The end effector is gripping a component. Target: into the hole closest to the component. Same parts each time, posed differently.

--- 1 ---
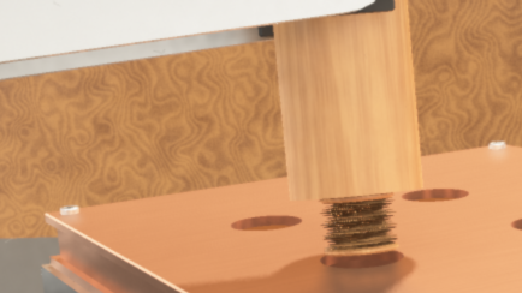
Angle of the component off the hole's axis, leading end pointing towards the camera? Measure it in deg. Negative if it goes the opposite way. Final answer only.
9
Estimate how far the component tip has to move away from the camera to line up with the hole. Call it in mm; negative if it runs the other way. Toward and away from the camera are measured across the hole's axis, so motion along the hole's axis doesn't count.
-0.2
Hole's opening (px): [361, 257]
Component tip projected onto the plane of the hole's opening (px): [361, 257]

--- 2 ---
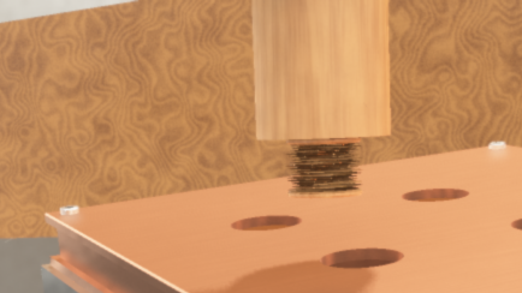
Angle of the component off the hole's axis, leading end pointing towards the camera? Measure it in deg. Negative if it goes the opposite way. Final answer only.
7
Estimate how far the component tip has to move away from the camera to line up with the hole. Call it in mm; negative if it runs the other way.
-2.7
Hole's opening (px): [361, 257]
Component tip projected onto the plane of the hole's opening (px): [328, 256]

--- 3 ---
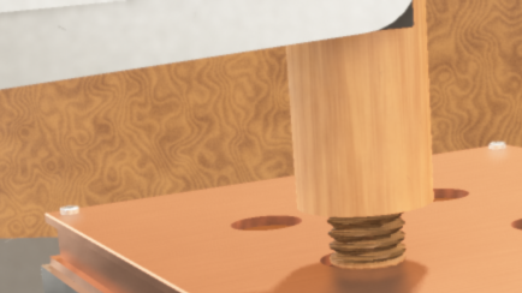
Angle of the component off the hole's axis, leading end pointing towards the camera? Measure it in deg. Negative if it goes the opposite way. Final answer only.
0
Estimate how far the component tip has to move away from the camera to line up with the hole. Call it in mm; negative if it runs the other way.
3.5
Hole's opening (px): [361, 257]
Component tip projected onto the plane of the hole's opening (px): [368, 261]

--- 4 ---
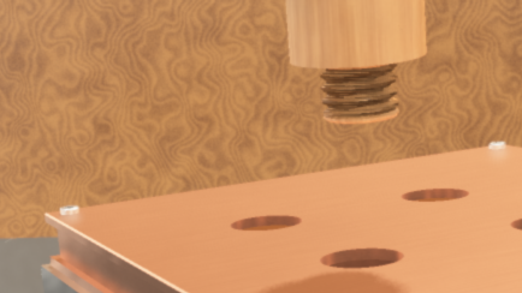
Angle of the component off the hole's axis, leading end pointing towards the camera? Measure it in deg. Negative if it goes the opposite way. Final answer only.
-3
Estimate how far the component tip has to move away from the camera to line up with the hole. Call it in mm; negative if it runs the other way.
-5.0
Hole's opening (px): [361, 257]
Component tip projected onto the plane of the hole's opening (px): [368, 251]

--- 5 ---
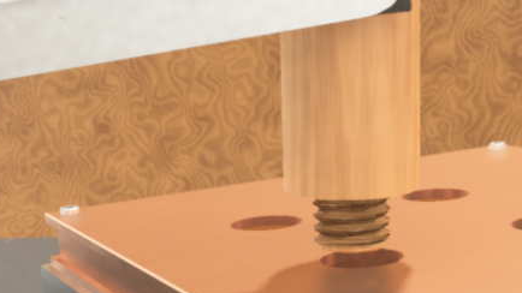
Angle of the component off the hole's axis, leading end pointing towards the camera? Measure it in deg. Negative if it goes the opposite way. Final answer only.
-1
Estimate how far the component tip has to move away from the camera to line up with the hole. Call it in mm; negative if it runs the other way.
0.4
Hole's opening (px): [361, 257]
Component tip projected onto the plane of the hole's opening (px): [352, 258]

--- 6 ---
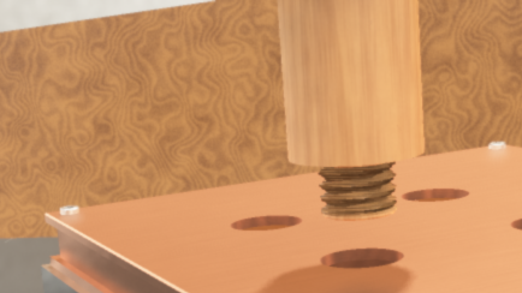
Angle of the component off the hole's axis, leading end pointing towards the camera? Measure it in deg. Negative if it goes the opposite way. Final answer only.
0
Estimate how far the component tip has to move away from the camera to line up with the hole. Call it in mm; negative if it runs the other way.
0.0
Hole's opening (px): [361, 257]
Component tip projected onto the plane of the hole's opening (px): [361, 257]

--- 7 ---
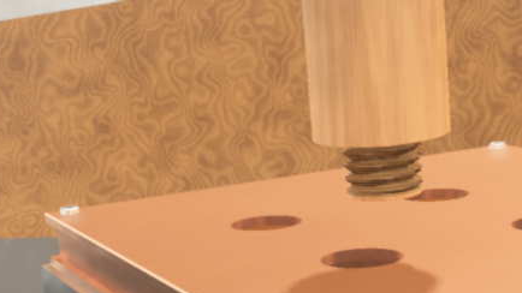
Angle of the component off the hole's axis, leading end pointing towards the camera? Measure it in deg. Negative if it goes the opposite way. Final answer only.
-1
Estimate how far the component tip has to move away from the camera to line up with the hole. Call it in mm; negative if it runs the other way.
0.7
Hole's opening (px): [361, 257]
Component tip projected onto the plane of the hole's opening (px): [388, 257]

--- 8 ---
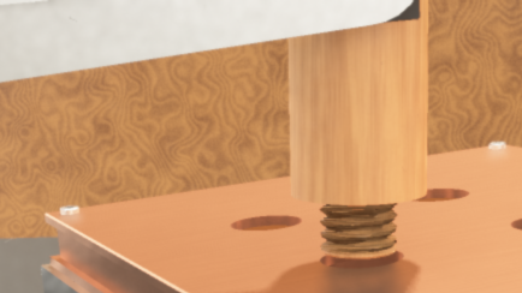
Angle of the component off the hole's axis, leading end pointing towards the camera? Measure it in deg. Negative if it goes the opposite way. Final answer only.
1
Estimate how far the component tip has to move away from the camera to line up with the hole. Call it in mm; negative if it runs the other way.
1.5
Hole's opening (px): [361, 257]
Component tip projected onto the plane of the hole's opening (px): [359, 259]
